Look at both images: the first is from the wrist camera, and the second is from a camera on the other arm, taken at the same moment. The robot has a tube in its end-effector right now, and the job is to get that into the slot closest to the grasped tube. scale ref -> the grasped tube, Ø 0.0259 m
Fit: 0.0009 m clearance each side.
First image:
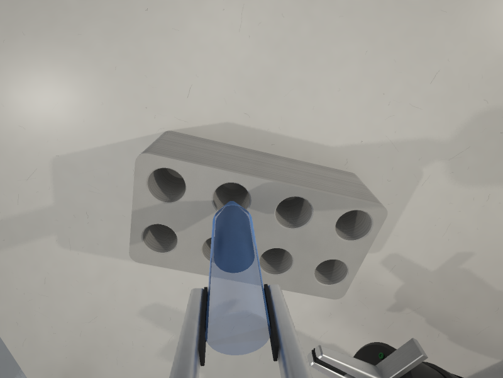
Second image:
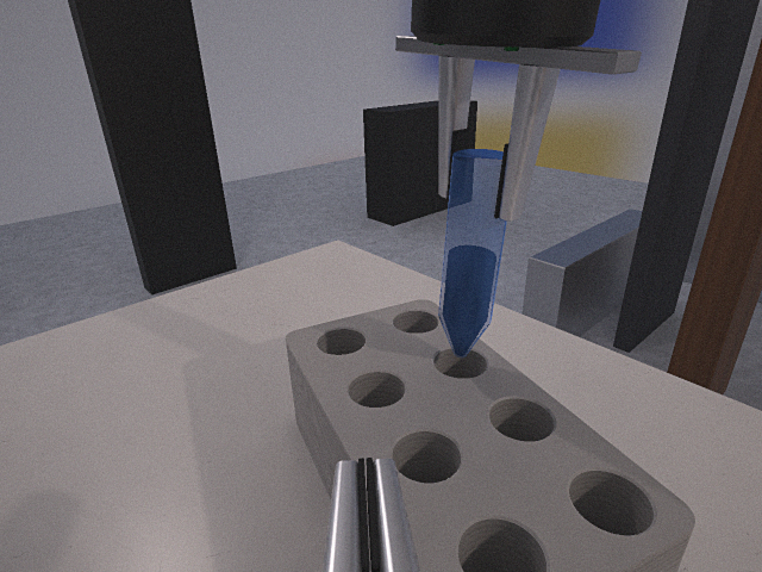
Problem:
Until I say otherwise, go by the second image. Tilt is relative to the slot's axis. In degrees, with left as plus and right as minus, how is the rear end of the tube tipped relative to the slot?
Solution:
-3°
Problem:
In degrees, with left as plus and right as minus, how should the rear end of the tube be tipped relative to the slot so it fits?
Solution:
+3°
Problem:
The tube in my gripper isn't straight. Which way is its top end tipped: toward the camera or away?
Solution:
Toward the camera.
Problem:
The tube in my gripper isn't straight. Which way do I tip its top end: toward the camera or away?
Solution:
Away from the camera.
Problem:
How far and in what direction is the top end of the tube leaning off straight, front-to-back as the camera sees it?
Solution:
4° toward the camera
